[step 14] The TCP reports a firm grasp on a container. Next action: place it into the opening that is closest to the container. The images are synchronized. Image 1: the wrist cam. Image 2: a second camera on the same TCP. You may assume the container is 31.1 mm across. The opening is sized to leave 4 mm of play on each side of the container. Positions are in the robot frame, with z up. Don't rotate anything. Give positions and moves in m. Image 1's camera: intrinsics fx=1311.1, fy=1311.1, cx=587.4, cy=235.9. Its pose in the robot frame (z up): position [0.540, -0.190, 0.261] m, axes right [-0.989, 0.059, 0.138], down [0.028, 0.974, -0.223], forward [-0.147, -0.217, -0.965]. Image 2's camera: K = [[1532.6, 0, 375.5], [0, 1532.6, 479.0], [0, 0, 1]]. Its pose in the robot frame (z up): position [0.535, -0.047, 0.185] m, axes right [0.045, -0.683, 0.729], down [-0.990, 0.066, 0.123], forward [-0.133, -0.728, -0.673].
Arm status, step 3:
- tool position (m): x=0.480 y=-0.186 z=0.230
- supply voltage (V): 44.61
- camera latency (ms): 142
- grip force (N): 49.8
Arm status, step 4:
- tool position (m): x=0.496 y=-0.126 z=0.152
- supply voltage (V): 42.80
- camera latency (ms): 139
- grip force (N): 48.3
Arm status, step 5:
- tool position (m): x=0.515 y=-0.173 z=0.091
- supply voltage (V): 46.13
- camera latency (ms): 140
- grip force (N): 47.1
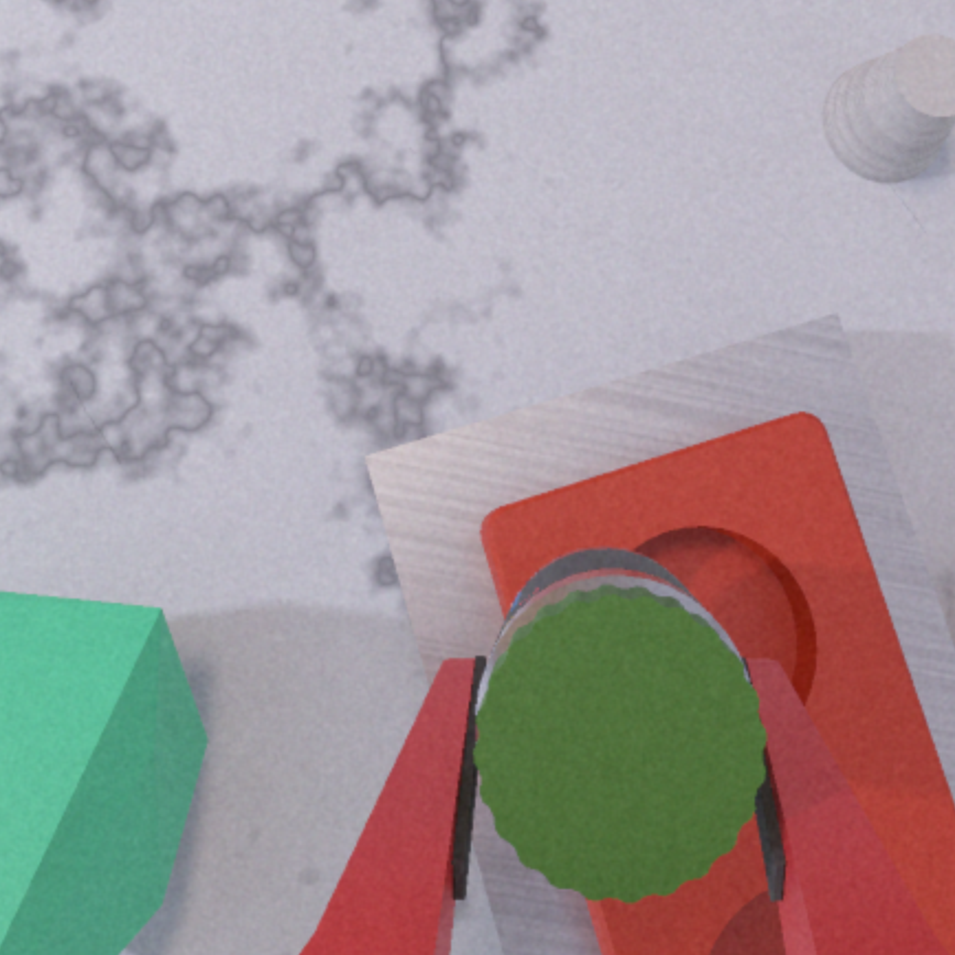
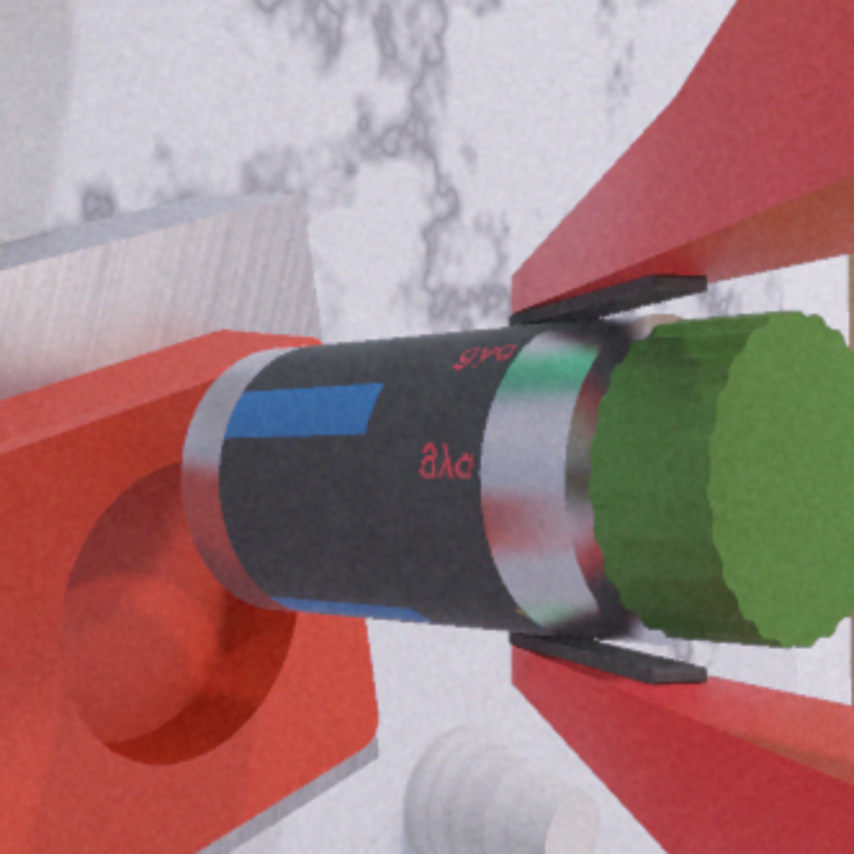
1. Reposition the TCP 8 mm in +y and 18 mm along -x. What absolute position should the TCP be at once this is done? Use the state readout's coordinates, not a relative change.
x=0.497 y=-0.165 z=0.091

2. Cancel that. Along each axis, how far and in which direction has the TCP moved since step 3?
x=0.035 y=0.013 z=-0.139
